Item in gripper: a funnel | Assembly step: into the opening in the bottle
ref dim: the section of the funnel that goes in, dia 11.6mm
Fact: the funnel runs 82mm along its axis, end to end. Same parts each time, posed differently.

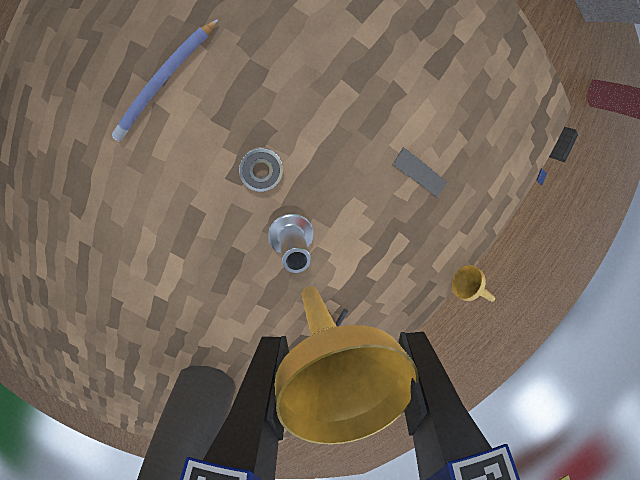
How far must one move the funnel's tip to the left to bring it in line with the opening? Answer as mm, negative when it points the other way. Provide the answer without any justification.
3
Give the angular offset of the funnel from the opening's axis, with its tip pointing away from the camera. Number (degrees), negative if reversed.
16
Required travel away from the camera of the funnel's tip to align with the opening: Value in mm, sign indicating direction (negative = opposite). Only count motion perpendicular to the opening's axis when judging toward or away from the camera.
-3

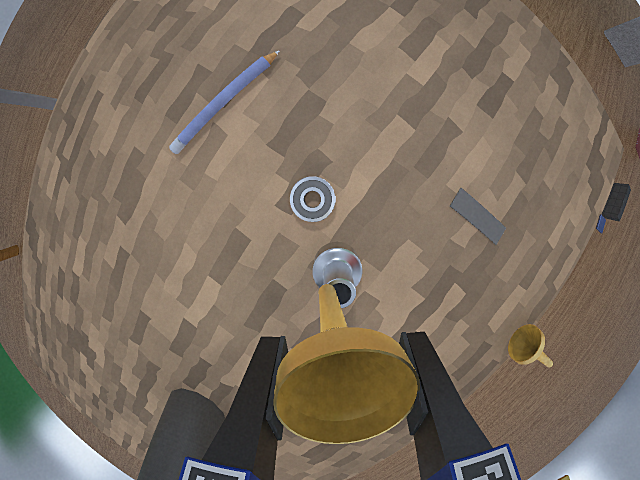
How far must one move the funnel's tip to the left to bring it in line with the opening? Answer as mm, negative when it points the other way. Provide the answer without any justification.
-7
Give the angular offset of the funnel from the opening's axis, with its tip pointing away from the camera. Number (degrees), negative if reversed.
0
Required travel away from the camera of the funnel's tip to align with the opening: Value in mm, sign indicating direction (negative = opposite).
3
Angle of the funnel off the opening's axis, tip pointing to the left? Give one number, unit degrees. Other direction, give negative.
5

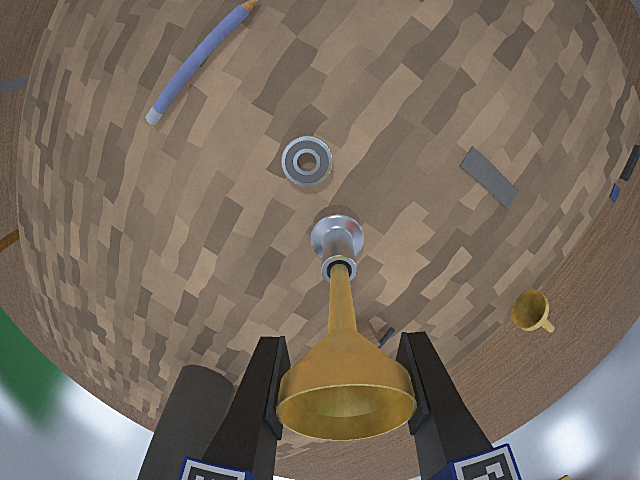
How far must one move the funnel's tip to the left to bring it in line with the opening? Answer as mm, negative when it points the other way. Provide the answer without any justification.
0
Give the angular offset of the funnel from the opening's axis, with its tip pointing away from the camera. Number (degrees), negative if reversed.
0
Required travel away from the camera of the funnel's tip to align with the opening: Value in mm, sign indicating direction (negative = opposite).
0
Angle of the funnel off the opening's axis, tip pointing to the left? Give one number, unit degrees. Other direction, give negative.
0

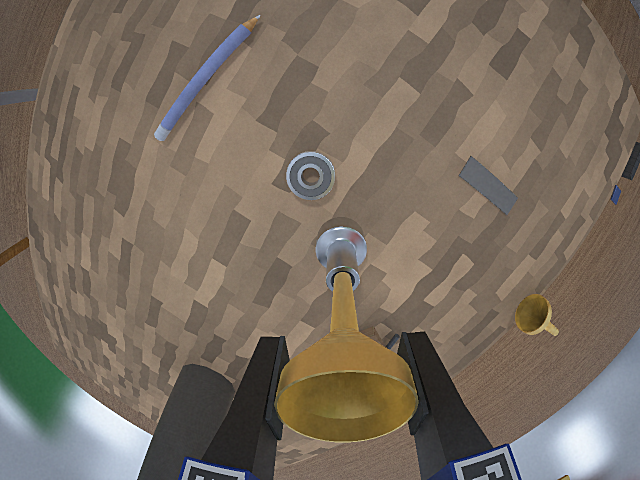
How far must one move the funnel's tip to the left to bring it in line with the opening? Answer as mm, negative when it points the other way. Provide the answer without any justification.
0
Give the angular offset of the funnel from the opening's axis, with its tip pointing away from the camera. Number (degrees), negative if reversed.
4
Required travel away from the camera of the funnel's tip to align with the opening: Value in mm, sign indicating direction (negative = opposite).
3
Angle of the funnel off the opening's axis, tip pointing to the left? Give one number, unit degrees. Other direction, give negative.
0

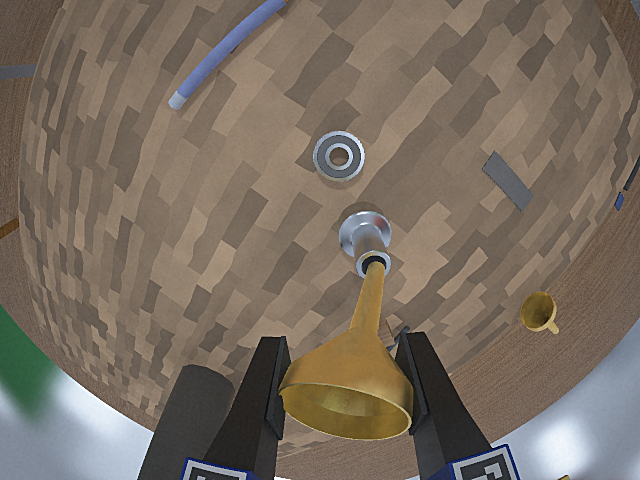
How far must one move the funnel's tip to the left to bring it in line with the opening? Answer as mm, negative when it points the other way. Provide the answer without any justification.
1
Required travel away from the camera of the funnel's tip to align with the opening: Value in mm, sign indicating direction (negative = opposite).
0
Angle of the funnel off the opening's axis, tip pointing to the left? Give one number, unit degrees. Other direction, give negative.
-15

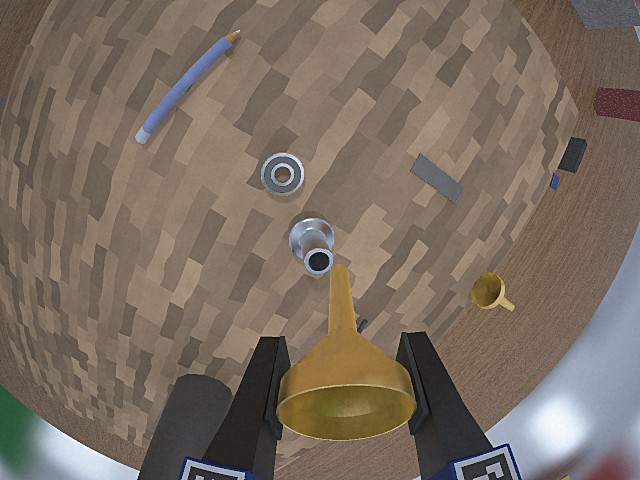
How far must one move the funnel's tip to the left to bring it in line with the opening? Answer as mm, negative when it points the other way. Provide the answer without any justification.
9
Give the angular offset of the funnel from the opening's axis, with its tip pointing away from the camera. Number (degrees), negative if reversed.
-1
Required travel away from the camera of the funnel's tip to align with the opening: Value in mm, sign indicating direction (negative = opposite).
6
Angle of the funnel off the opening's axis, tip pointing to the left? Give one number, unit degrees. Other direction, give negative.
-11

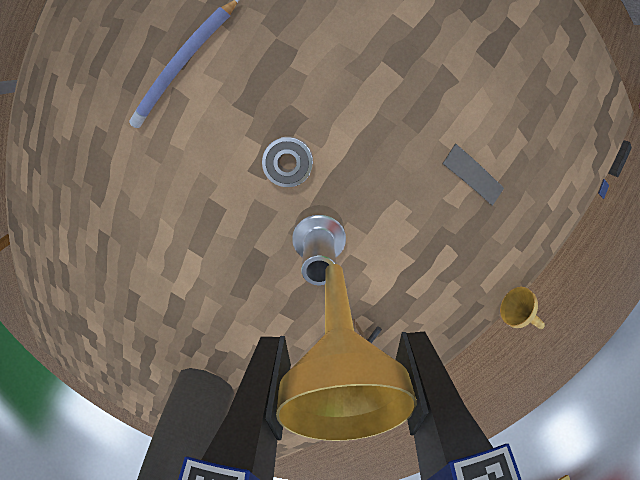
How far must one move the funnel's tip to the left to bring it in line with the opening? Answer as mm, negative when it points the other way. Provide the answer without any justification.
8
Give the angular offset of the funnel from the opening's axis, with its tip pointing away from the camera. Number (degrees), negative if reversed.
0
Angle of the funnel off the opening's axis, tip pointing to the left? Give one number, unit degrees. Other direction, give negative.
0

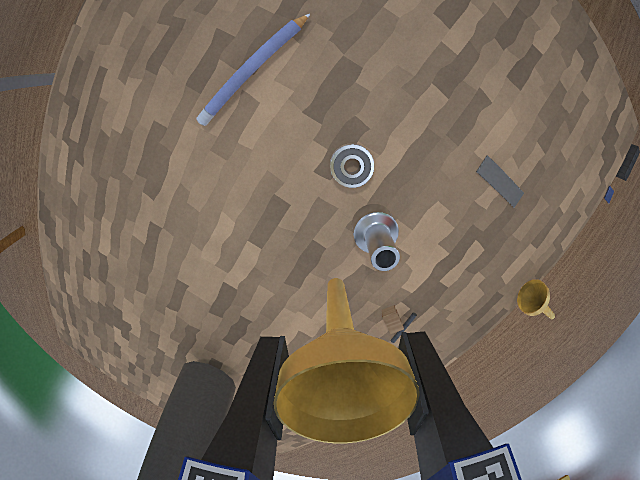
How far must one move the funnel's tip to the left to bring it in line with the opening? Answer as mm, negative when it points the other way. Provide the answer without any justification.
-32
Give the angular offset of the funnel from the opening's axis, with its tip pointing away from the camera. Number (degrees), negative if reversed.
10
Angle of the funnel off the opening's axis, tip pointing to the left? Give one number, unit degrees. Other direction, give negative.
4
